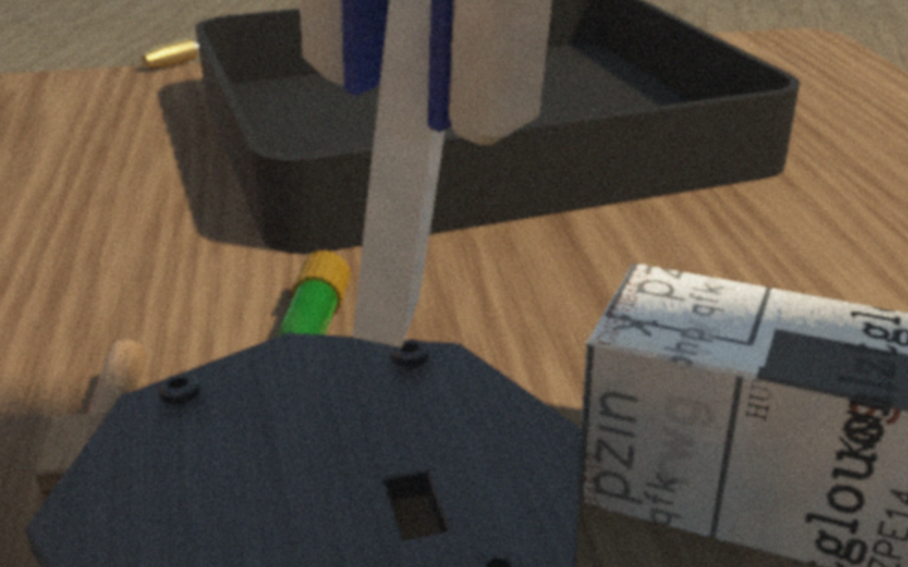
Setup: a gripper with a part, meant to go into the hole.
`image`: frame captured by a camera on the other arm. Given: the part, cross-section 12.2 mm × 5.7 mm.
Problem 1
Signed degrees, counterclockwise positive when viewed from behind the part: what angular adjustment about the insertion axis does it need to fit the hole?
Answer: +23
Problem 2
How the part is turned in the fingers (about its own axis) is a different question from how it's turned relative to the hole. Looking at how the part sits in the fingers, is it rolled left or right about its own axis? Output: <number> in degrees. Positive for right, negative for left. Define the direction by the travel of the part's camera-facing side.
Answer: 30
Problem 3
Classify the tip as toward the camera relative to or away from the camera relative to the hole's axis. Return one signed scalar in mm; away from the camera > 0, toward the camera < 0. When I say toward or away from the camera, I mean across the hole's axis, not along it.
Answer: 0.3
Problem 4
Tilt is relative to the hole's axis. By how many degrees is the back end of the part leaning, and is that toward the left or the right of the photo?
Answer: 9°, toward the right.
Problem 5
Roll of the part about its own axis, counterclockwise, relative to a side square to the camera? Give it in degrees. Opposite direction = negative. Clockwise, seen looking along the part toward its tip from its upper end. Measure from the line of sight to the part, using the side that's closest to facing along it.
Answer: -7
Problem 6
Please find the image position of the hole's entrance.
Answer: [414, 503]
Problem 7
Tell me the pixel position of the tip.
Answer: [387, 315]
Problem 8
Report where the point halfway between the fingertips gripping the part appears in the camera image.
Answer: [416, 100]
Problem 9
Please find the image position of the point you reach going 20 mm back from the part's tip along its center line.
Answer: [408, 158]
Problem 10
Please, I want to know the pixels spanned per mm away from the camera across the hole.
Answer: 5.0
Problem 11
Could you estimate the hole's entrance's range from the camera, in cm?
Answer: 13.6 cm
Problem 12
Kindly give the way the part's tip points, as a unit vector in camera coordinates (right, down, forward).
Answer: [-0.15, 0.83, 0.54]
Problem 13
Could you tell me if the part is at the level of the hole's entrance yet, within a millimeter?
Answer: no
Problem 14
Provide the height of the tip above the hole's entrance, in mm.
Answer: 29.5
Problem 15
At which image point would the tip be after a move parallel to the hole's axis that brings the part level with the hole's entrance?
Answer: [399, 502]
